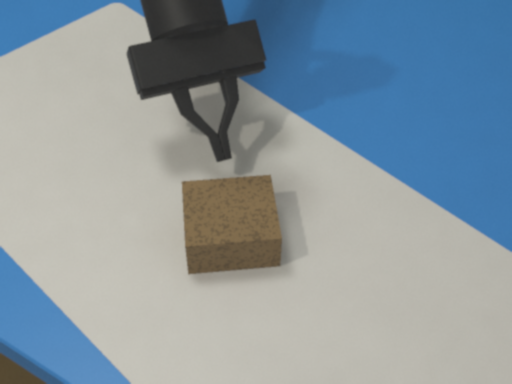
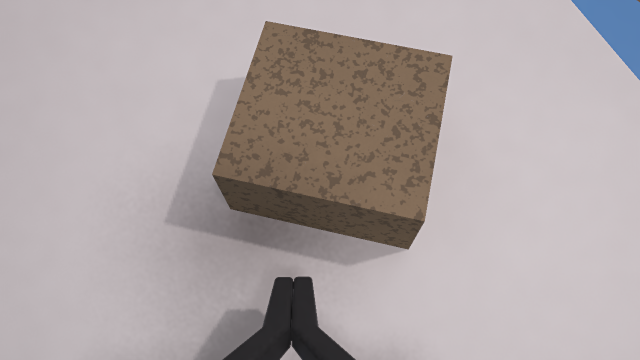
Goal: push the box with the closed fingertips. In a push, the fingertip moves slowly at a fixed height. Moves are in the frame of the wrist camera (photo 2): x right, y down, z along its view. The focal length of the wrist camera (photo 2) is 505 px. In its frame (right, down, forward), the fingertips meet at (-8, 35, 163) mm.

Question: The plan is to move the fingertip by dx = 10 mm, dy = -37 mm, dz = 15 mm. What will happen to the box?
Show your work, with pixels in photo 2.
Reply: The push goes from (293, 288) to (324, 173).
In photo 2, it goes mostly up.
The center of mass is at (337, 135). Projected to the push's height, it's at (337, 124).
The push's line passes through the center of mass.
Pushing up, through the center of mass, slides it with almost no turn.
Answer: It slides along with almost no turn.
